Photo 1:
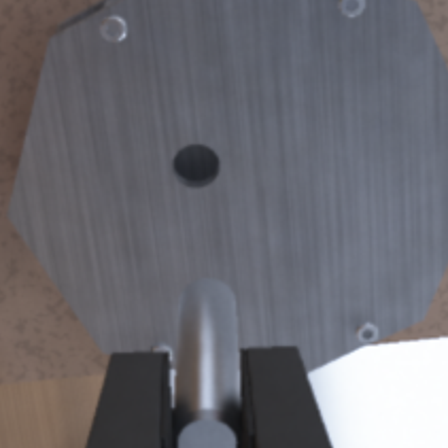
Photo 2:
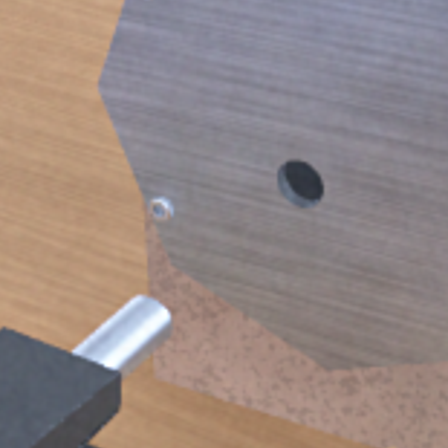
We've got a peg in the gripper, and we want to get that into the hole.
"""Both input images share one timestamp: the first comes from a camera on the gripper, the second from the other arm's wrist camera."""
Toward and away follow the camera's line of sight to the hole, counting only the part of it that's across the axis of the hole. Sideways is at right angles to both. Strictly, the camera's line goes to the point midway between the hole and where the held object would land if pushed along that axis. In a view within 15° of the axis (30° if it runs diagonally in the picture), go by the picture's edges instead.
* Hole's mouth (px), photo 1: [196, 166]
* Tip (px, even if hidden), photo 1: [207, 300]
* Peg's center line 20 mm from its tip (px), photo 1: [207, 369]
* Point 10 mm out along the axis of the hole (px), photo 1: [196, 184]
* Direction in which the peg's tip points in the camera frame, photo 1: [-0.01, -0.33, 0.94]
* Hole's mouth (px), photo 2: [300, 184]
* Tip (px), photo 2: [153, 316]
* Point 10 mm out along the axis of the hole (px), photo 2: [276, 205]
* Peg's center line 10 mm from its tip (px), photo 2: [120, 346]
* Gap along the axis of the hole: 57 mm
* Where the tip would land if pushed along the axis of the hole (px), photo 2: [301, 179]
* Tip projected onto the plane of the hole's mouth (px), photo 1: [201, 167]
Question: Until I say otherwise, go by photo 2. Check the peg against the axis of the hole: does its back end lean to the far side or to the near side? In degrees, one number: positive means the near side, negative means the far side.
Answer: -2
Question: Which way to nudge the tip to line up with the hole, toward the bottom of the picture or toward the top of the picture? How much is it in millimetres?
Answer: 0 mm
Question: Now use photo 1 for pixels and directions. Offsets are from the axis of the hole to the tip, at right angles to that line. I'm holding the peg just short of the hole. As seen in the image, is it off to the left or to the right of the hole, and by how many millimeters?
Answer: To the right, 1 mm
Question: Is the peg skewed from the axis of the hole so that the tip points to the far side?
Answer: Yes
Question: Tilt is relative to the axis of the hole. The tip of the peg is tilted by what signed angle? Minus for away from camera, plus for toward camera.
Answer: -2°
